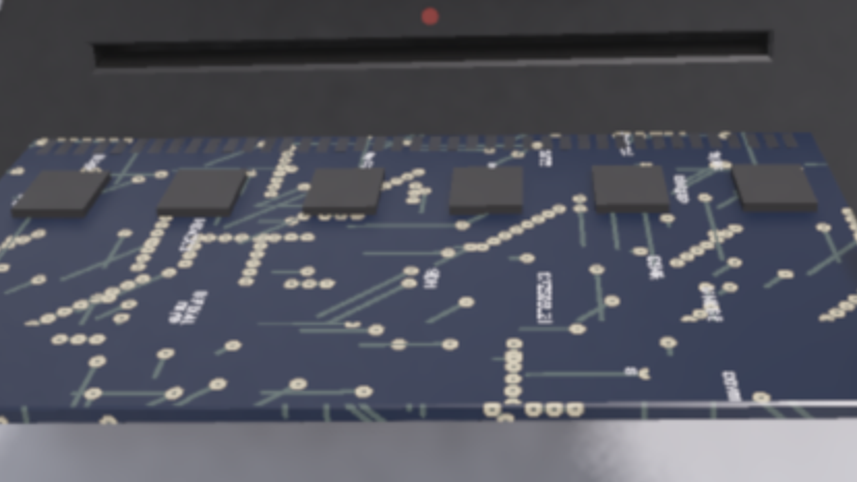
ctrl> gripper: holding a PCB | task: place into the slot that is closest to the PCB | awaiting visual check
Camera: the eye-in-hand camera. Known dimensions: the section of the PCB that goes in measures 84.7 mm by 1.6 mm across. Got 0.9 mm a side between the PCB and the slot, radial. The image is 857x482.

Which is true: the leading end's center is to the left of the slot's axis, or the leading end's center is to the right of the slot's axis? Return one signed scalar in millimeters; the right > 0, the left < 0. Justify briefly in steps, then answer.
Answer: Leading end at (421, 141), slot at (431, 51)
Gap along the axis ≈ 24.7 mm
Pushed straight in, it lands at (432, 52)
Its miss has a component of 0.9 px to the right
Scale that way ≈ 7.84 px/mm
Offset = 0.9 / 7.84 = 0.1 mm
So: 0.1
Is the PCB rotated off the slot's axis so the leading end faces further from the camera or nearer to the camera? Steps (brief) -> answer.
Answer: If it were straight, the PCB would be seen about 28° from end-on
It's seen about 26° from end-on
Its back end leans 28 - 26 = 2° nearer to the camera, so its leading end points further from the camera
So: further
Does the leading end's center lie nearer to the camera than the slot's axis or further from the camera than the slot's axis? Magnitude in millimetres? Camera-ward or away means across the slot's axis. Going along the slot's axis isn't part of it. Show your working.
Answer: Leading end at (421, 141), slot at (431, 51)
Gap along the axis ≈ 24.7 mm
Pushed straight in, it lands at (432, 52)
Its miss has a component of 0.5 px further from the camera
Scale that way ≈ 7.18 px/mm
Offset = 0.5 / 7.18 = 0.1 mm
So: 0.1 mm further
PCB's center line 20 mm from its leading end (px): (404, 231)
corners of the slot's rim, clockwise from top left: (94, 46), (767, 33), (765, 57), (98, 70)
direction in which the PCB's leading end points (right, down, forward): [0.01, -0.37, 0.93]
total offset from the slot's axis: 0.1 mm
